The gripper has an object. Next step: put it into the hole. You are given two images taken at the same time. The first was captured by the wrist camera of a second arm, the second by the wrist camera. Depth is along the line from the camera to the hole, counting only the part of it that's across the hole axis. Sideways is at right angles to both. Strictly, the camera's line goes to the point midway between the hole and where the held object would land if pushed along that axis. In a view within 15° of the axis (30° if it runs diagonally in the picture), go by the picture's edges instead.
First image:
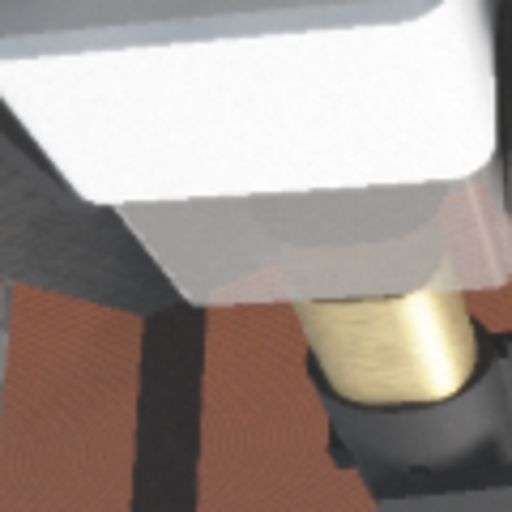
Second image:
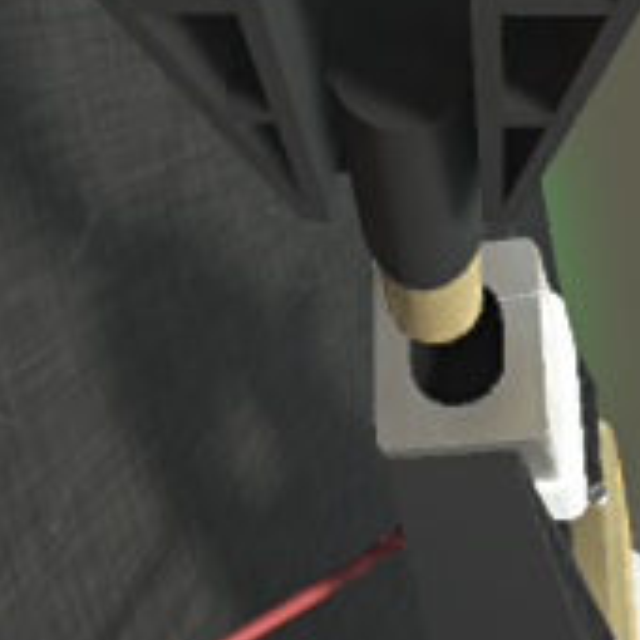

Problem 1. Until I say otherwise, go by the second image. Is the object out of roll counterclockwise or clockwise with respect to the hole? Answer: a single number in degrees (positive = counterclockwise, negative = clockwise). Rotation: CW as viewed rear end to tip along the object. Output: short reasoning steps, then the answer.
Across its tip, its midline runs from x=389, y=282 to x=478, y=277
Matched to the hole, that would run from x=389, y=282 to x=478, y=278
So it's rolled about 1° counterclockwise
Final answer: +1
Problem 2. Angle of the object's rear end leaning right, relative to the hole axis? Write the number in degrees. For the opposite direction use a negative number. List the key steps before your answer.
Tip at x=433, y=280
50 mm back along its center line: x=406, y=71
If it were straight, that would be at x=338, y=77
The difference has a component of 63.4 px right
At about 10.43 px/mm, that's 63.4 / 10.43 = 6.1 mm
Its rear end leans asin(6.1 / 50) = 7° that way, so its tip points left
Final answer: +7
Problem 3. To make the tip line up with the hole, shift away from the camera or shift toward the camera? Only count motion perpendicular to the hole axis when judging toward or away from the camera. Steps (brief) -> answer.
The second image: tip at x=433, y=280, hole at x=456, y=340
The first image: tip at x=360, y=253, hole at x=347, y=178
Let g be the gap along the axis, d the offset away from the second image's camera, and s the offset to the right in the second image
s ≈ 0.8 mm
In the second image it looks 8.3 mm out along the axis: 0.38 g + 0.92 d - 0.01 s = 8.3
In the first image it looks 7.6 mm out along the axis: 0.5 g - 0.62 d + 0.61 s = 7.6
Solving: g = 16.8 mm, d = 2.1 mm
Final answer: toward
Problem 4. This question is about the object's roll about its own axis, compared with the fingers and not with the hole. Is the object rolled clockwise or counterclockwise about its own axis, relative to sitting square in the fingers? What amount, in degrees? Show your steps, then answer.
Across its tip, its midline runs from x=389, y=282 to x=478, y=277
Square in the fingers, that would run from x=389, y=279 to x=478, y=280
So it's rolled about 4° counterclockwise
Final answer: counterclockwise, 4°
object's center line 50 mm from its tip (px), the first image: x=436, y=451
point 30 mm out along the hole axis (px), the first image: x=404, y=300
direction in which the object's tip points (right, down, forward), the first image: [-0.16, -0.61, -0.77]
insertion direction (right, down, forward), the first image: [-0.16, -0.51, -0.85]
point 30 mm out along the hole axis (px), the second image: x=414, y=254
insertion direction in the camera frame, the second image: [0.12, 0.50, 0.86]
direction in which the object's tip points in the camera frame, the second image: [-0.01, 0.51, 0.86]
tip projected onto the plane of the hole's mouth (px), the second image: x=455, y=326
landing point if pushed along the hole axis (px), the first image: x=324, y=179
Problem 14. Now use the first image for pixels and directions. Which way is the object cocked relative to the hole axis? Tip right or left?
right
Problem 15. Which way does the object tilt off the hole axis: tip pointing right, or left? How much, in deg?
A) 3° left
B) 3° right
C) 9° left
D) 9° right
B
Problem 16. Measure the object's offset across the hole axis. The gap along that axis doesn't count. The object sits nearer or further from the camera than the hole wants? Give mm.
Further, 0.9 mm.
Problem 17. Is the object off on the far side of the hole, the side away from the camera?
Yes
